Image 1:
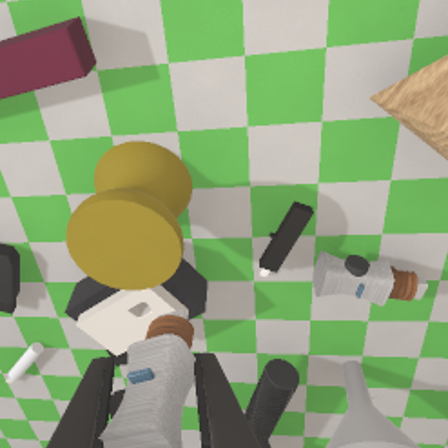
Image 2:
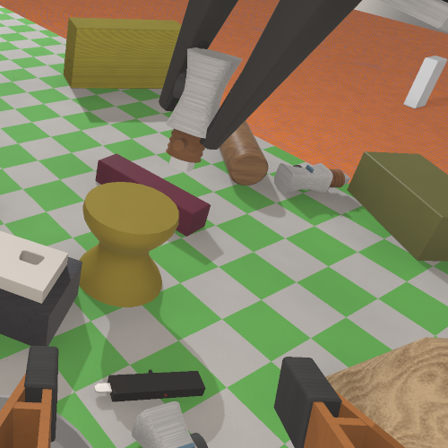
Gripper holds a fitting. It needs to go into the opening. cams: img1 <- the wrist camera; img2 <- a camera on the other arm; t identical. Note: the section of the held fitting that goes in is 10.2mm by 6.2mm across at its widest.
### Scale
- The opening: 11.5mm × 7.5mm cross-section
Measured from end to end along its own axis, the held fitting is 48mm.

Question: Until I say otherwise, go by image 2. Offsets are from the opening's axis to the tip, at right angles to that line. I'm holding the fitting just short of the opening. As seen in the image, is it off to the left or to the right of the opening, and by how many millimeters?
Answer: To the right, 59 mm

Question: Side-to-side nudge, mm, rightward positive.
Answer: -59 mm

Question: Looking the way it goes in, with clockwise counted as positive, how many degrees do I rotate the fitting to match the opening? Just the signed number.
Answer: -13

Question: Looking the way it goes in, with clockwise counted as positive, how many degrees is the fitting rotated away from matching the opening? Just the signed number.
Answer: +13

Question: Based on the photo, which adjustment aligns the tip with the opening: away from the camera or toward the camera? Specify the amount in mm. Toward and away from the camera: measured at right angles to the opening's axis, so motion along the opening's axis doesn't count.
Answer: toward, 13 mm

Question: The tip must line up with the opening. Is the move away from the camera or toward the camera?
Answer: toward

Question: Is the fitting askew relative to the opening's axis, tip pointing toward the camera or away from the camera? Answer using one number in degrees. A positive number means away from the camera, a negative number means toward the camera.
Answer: -7

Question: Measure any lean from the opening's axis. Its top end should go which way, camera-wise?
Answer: Toward the camera.

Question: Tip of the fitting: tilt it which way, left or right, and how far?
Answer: 4° to the right

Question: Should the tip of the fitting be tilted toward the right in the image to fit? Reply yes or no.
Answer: yes
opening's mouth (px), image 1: [140, 310]
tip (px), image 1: [173, 319]
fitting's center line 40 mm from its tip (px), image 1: [147, 427]
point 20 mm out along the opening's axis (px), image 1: [133, 343]
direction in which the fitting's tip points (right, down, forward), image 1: [0.19, -0.46, 0.87]
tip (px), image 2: [179, 167]
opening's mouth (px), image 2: [30, 257]
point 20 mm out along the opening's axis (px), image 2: [33, 223]
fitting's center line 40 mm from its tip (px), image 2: [208, 75]
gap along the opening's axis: 52 mm
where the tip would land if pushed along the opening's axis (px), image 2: [157, 260]
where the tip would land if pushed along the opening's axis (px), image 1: [188, 223]

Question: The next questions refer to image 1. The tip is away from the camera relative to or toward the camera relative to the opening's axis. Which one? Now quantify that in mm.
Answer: toward, 59 mm

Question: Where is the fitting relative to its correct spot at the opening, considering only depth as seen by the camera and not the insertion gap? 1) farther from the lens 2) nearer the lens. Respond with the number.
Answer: 2
